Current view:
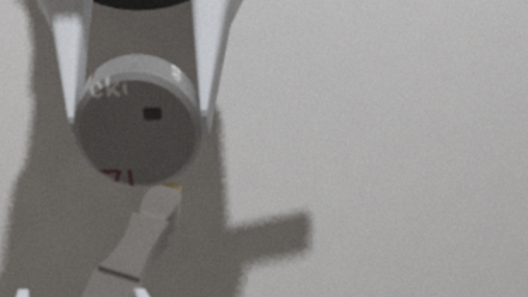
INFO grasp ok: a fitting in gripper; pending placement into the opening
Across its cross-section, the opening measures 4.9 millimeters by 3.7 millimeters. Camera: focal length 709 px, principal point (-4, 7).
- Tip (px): (175, 185)
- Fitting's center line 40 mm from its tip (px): (119, 283)
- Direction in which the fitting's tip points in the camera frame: [0.48, -0.27, 0.84]
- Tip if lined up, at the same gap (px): (147, 161)
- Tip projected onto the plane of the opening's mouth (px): (176, 134)
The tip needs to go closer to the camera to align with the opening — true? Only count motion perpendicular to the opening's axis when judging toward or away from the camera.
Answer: Yes
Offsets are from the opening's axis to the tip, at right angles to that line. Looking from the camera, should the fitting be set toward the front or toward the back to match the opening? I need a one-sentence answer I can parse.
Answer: It should be set toward the front.
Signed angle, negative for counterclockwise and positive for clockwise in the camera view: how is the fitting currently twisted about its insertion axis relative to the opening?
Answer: 9°
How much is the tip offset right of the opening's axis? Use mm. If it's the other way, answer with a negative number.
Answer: 7
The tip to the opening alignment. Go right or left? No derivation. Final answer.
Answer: Left
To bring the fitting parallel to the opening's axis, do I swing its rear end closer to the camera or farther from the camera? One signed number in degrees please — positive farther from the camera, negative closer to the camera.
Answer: -1
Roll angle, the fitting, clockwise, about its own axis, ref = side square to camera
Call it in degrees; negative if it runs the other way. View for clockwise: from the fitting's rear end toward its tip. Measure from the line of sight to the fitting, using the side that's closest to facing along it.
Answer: -22
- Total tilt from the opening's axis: 15°
